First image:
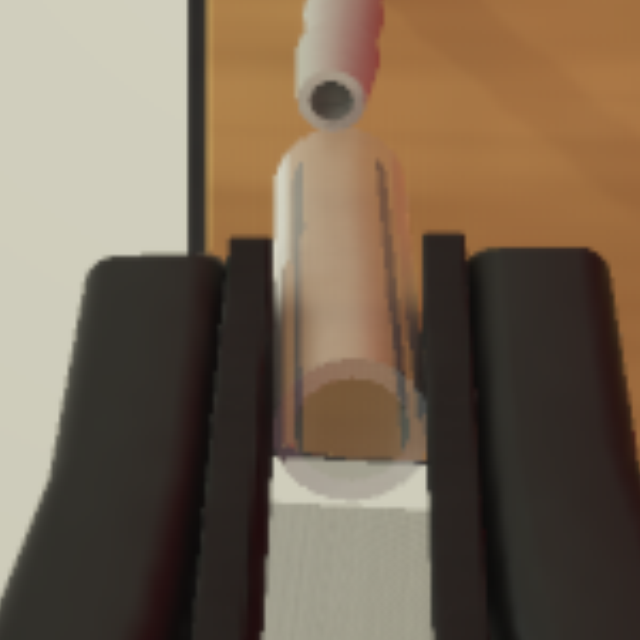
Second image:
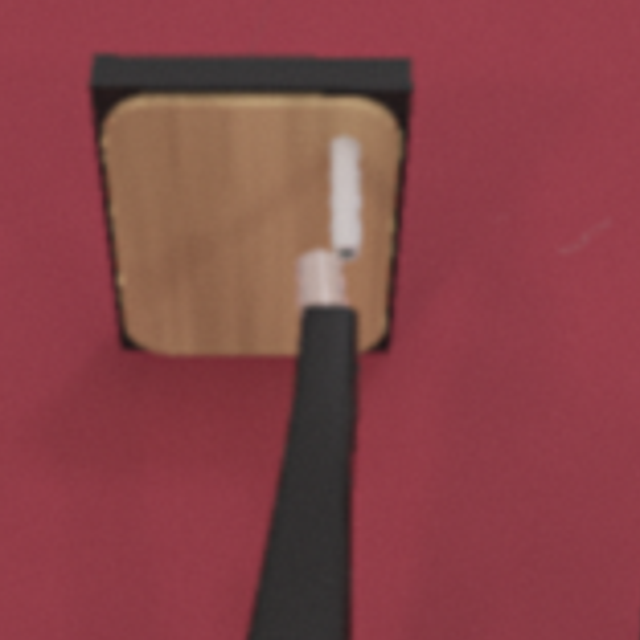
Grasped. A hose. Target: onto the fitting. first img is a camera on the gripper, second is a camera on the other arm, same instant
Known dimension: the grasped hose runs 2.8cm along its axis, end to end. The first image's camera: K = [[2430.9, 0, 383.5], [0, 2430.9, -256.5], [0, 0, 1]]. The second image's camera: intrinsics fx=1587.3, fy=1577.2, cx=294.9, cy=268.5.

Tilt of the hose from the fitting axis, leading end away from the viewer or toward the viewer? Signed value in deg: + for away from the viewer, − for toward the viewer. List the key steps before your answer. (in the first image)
Leading end at (339,185)
20 mm back along its center line: (348,348)
If it were straight, that would be at (316,368)
The difference has a component of 23.0 px toward the viewer
At about 16.16 px/mm, that's 23.0 / 16.16 = 1.4 mm
Its back end leans asin(1.4 / 20) = 4° that way, so its leading end points away from the viewer
Final answer: 4
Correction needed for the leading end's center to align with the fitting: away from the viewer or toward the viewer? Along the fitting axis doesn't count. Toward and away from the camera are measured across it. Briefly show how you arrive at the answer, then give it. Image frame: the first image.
The first image: leading end at (339,185), fitting at (331,101)
The second image: leading end at (318,263), fitting at (346,253)
Let g be the gap along the axis, d the offset away from the first image's camera, and s the offset to the right in the first image
s ≈ 1.2 mm
In the first image it looks 5.0 mm out along the axis: 0.46 g + 0.89 d - 0.01 s = 5.0
In the second image it looks 1.7 mm out along the axis: 0.76 g - 0.1 d + 0.65 s = 1.7
Solving: g = 1.8 mm, d = 4.7 mm
Final answer: Toward
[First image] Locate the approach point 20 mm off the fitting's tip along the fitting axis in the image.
(306,271)
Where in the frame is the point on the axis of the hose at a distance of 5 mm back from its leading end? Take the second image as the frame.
(320,287)
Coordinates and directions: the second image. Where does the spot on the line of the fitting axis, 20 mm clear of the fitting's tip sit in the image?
(348,345)
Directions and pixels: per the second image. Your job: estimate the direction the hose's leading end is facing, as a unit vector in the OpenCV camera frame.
[-0.06, -0.81, 0.58]
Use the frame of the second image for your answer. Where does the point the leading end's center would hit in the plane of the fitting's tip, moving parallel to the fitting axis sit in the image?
(318,255)
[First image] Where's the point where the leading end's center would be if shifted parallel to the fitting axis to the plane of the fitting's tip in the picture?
(341,170)
